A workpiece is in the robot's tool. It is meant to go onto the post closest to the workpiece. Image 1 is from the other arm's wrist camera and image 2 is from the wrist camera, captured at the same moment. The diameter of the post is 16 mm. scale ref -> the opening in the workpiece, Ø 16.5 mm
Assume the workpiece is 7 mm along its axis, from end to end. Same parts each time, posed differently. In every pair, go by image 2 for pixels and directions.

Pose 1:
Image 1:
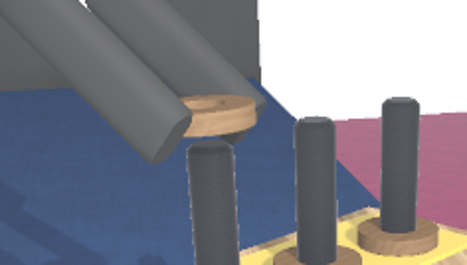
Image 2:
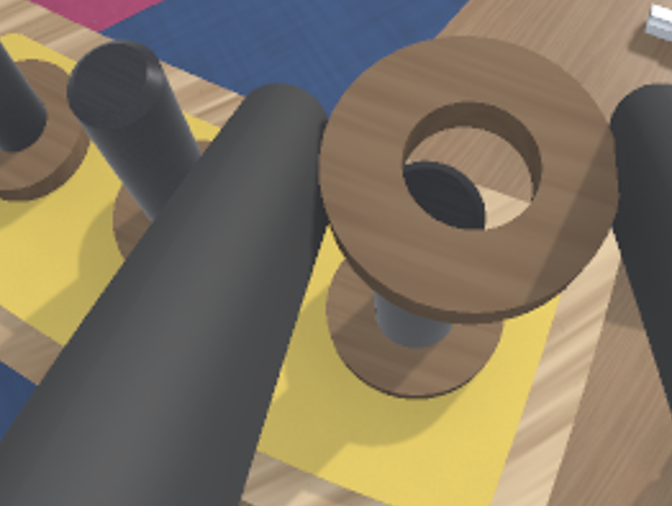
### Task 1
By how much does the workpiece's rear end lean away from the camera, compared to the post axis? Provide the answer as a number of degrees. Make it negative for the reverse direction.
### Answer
-2
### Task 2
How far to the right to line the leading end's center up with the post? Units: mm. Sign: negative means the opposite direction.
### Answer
-4.5
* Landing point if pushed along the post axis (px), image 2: (462, 205)

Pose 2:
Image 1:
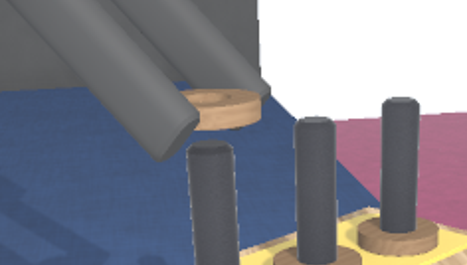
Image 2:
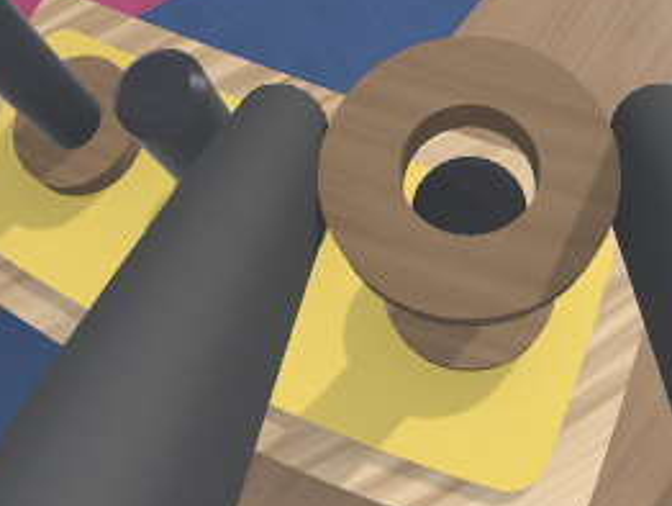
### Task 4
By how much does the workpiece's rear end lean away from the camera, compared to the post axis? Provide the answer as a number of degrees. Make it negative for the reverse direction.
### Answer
0
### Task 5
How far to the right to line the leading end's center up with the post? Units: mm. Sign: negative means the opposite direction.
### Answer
0.0
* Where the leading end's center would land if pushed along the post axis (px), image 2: (469, 205)

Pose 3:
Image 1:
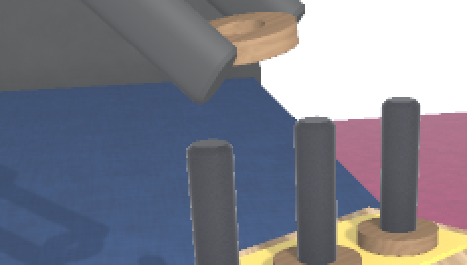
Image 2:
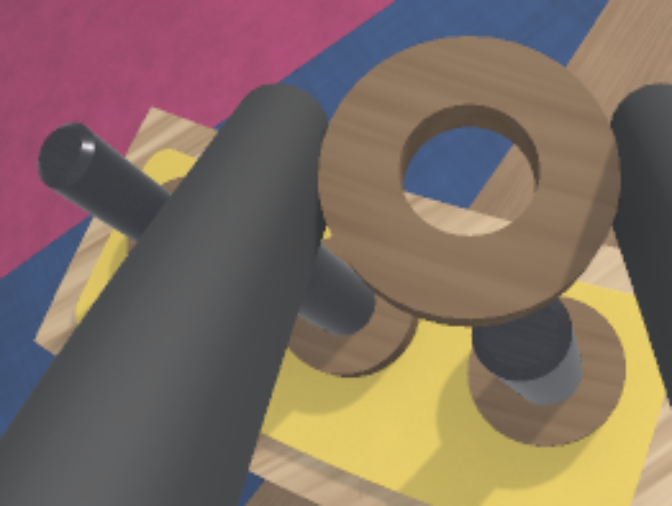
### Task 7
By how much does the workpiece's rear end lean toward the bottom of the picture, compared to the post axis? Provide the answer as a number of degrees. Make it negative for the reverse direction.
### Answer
2
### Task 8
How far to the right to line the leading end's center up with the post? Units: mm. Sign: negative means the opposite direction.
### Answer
2.8
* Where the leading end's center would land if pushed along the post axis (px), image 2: (500, 251)

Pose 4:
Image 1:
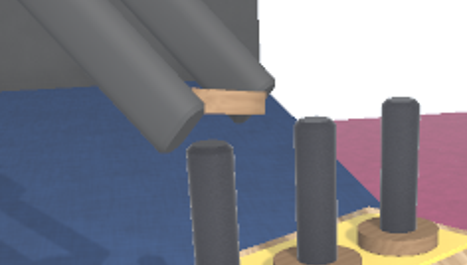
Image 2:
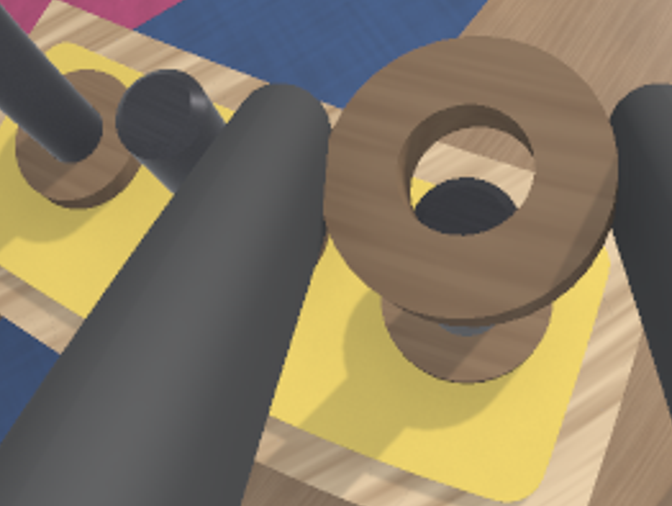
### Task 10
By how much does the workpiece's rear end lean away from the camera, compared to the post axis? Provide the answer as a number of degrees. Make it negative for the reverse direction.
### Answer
0
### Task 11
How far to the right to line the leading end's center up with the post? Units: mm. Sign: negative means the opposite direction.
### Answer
-1.1
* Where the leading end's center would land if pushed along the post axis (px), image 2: (474, 212)
